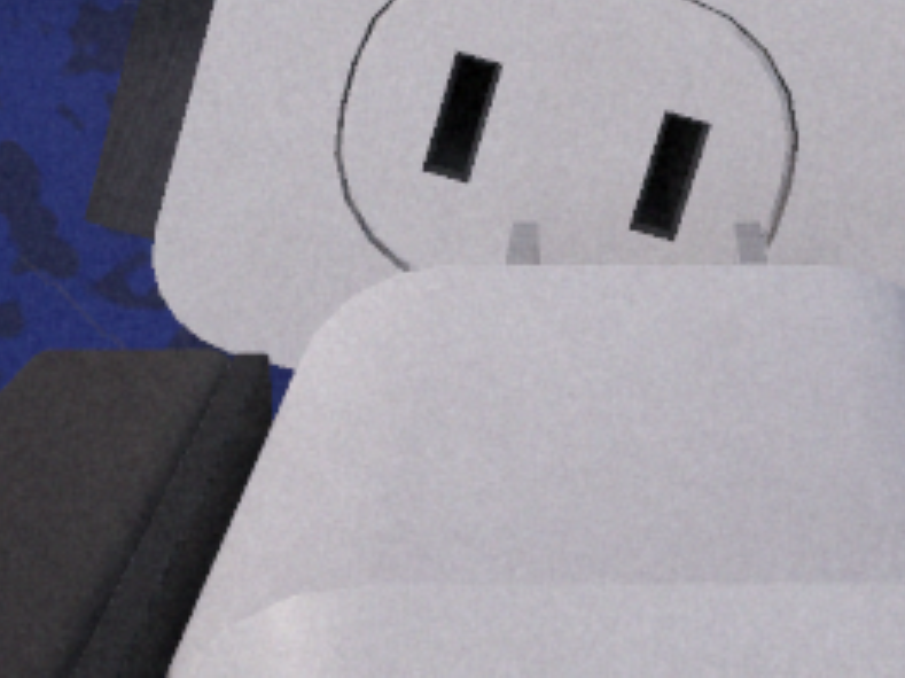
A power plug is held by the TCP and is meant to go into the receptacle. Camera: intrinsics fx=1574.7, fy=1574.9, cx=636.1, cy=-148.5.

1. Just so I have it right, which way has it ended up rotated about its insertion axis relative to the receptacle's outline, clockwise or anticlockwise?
Anticlockwise
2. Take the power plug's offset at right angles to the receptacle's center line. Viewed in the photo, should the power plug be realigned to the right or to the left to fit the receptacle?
Left
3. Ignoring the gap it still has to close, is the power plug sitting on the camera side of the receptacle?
No
